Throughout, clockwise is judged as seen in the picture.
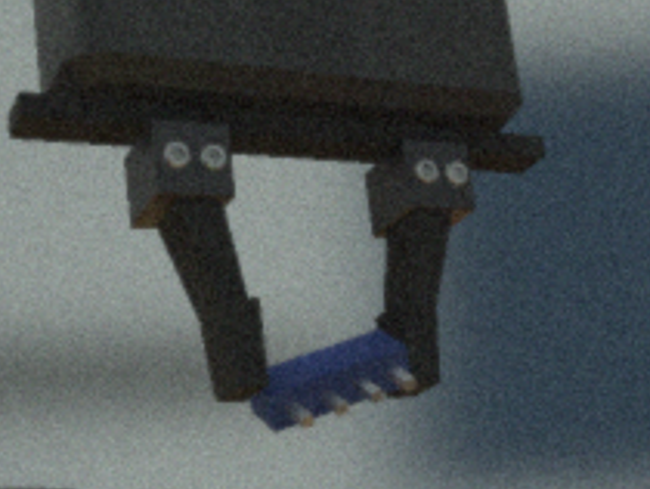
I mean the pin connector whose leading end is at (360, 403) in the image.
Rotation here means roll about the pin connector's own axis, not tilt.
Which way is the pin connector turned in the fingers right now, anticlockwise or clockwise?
anticlockwise
